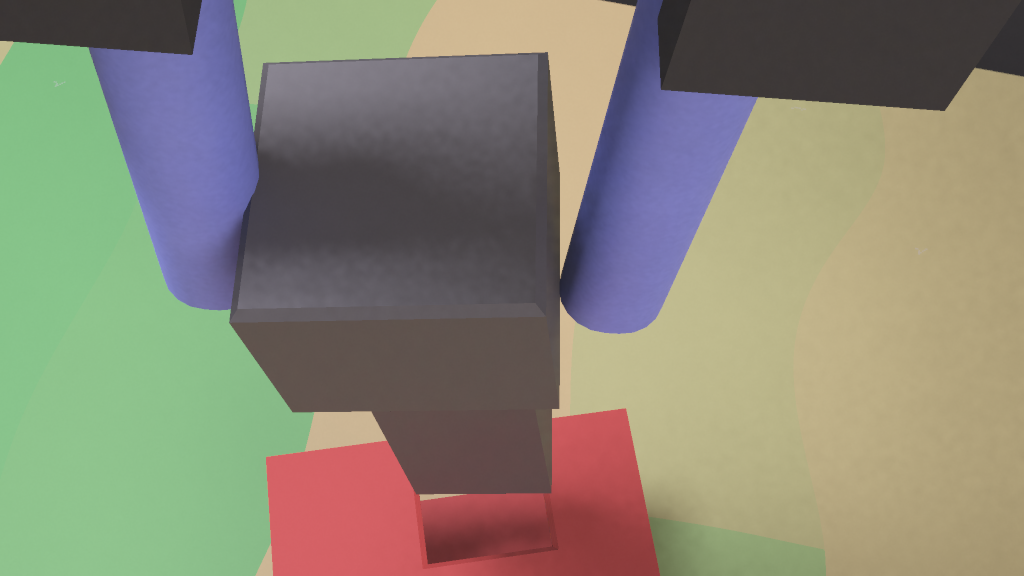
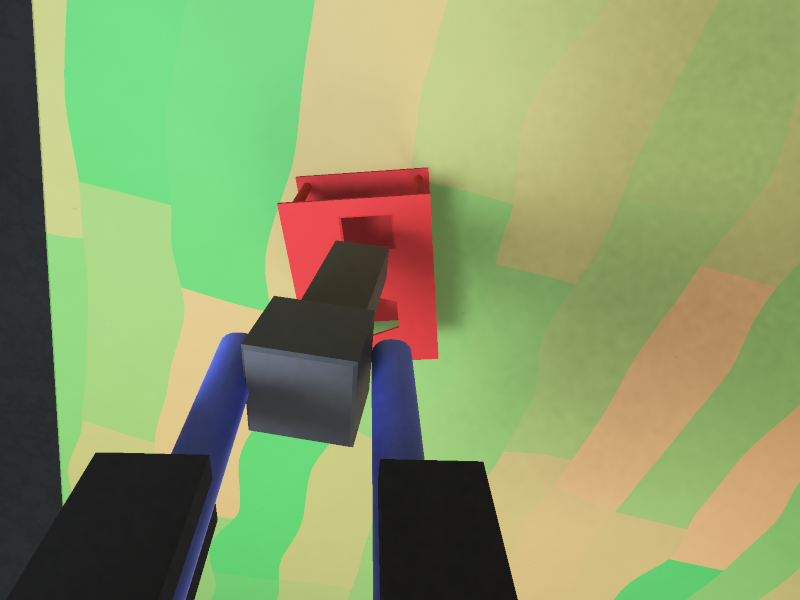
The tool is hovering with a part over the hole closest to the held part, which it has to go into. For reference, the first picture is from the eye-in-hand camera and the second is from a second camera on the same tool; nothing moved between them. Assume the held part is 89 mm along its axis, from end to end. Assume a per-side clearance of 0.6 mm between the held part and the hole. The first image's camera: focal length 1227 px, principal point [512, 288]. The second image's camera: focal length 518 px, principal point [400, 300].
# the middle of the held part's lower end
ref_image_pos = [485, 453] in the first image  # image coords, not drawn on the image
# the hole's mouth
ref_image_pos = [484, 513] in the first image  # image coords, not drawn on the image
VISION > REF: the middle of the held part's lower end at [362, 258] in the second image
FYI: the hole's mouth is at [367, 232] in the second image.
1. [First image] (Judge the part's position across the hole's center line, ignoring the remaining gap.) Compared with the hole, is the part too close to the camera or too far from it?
Too far

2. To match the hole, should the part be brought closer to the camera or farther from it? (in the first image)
Closer

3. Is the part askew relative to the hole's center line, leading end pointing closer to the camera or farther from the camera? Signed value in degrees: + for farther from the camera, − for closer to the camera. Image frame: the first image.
+0.7

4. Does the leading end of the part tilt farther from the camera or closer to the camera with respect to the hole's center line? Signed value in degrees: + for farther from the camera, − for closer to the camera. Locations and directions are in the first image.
+0.7

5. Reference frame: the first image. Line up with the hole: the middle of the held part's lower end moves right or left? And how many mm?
Left, 0.3 mm
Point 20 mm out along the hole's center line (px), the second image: [363, 250]

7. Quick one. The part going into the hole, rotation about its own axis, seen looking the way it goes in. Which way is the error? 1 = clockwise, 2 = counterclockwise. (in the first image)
1

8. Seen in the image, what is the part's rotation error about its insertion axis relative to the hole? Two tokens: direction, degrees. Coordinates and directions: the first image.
clockwise 9.6

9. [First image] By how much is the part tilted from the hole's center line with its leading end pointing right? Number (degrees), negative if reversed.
+5.8
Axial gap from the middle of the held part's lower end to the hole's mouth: 30.3 mm
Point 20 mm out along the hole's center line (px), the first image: [483, 479]
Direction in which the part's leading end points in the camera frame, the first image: [0.09, 0.44, 0.89]
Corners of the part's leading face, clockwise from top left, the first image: [428, 419], [545, 417], [544, 488], [424, 489]
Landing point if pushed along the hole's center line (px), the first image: [486, 506]
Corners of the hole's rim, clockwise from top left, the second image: [340, 218], [390, 215], [393, 246], [344, 249]
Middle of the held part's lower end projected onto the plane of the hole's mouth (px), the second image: [368, 230]
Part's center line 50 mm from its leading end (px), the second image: [333, 323]
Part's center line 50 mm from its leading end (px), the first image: [445, 331]

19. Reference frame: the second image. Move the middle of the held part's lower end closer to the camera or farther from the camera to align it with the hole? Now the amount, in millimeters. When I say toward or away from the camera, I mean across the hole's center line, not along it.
Farther, 1.3 mm
